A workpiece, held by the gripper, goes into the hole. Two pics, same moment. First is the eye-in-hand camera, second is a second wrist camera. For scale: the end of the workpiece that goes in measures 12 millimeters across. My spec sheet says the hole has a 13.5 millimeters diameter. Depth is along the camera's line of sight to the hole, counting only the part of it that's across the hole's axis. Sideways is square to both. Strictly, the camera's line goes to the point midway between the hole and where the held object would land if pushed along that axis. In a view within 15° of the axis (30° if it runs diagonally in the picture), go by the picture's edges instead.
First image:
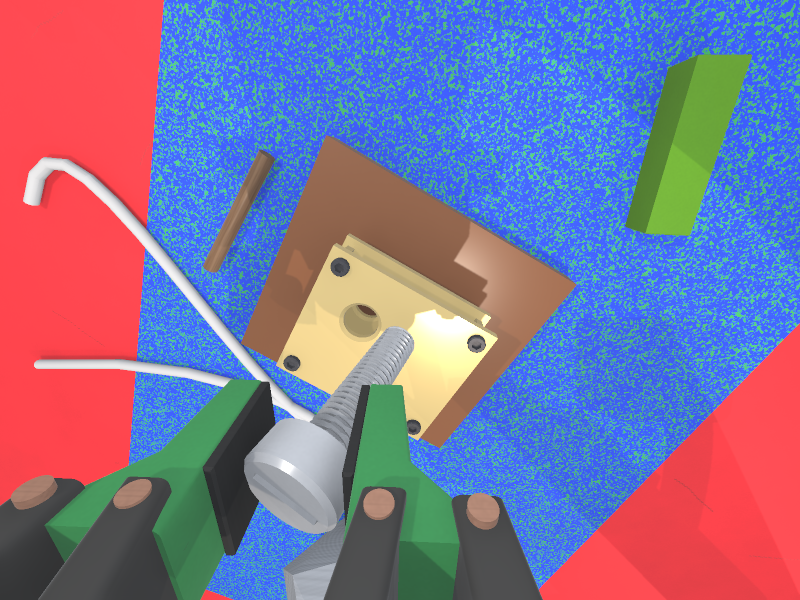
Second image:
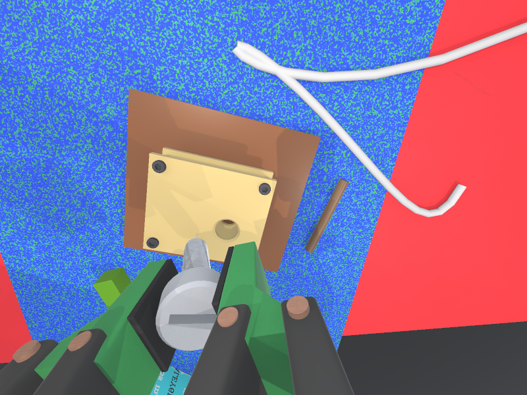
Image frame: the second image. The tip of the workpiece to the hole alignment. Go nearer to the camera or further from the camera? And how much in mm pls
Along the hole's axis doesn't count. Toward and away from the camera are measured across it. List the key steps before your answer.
The second image: leading end at (196, 248), hole at (226, 231)
The first image: leading end at (399, 340), hole at (360, 323)
Let g be the gap along the axis, d the offset away from the second image's camera, and s the offset to the right in the second image
s ≈ -13.2 mm
In the second image it looks 11.7 mm out along the axis: 0.5 g + 0.86 d + 0.09 s = 11.7
In the first image it looks -0.8 mm out along the axis: 0.48 g - 0.87 d - 0.11 s = -0.8
Solving: g = 10.9 mm, d = 8.6 mm
Final answer: nearer, 8.6 mm

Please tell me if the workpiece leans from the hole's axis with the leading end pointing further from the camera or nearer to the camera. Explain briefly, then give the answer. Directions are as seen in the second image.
If it were straight, the workpiece would be seen about 36° from end-on
It's seen about 21° from end-on
Its rear end leans 36 - 21 = 15° nearer to the camera, so its leading end points further from the camera
Final answer: further

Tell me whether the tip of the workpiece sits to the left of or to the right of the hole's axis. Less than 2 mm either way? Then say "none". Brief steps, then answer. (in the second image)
Leading end at (196, 248), hole at (226, 231)
Gap along the axis ≈ 10.9 mm
Pushed straight in, it lands at (200, 237)
Its miss has a component of 23.0 px to the left
Scale that way ≈ 1.74 px/mm
Offset = 23.0 / 1.74 = 13.2 mm
Final answer: left

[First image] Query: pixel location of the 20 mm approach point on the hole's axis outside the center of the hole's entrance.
(345, 350)

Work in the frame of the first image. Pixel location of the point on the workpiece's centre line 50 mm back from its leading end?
(308, 466)

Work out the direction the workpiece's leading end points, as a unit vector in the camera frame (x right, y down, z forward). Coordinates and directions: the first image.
[0.39, -0.45, 0.80]

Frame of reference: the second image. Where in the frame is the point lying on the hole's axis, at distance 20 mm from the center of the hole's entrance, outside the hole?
(222, 250)

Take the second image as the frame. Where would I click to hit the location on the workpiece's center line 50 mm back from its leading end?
(197, 303)

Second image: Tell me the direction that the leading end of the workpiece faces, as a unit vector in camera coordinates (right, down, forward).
[-0.29, -0.15, 0.95]

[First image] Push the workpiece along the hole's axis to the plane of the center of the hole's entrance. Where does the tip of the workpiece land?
(402, 326)
